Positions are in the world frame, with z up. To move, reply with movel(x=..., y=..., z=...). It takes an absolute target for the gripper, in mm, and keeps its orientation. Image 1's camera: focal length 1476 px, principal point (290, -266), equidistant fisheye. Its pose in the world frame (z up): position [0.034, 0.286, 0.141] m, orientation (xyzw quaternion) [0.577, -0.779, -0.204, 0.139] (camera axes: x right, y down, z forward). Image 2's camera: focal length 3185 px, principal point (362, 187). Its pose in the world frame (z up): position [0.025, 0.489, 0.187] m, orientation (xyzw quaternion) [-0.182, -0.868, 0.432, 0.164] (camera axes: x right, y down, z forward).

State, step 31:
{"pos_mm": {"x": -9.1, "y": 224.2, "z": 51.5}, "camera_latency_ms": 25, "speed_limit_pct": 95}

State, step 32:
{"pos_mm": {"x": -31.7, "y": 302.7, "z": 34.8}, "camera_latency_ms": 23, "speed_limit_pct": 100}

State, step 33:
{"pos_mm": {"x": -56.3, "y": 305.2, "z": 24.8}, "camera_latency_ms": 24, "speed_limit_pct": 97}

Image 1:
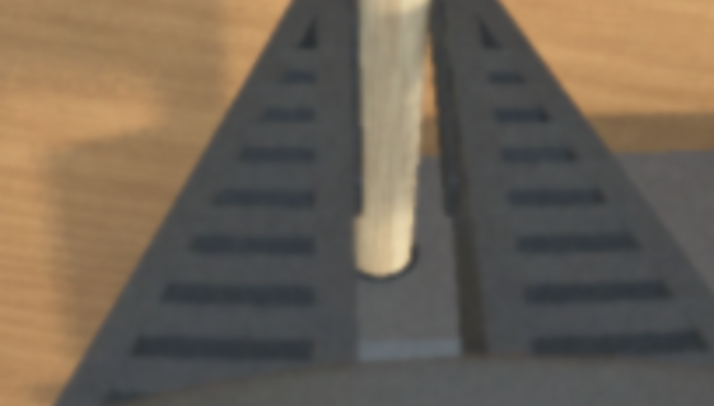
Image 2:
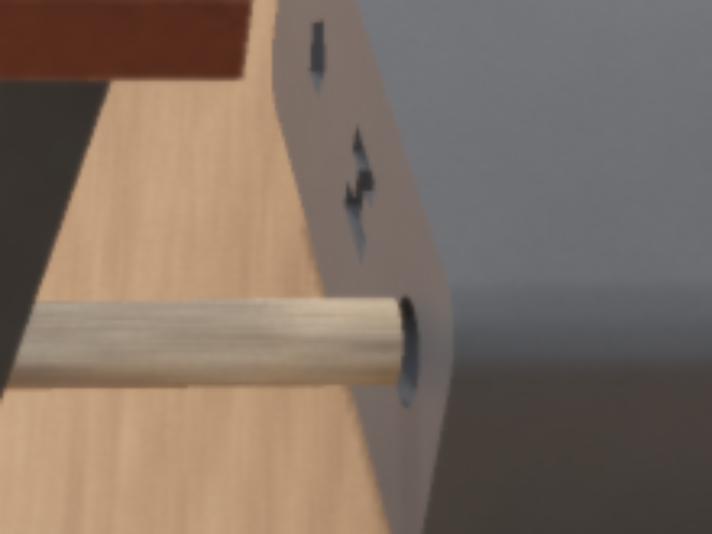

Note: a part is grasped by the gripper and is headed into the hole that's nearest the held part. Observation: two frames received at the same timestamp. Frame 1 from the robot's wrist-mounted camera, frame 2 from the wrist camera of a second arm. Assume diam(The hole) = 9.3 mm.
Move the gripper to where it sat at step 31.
movel(x=-9.1, y=224.2, z=51.5)
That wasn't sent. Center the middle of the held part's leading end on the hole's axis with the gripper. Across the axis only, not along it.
movel(x=-56.3, y=305.2, z=23.7)
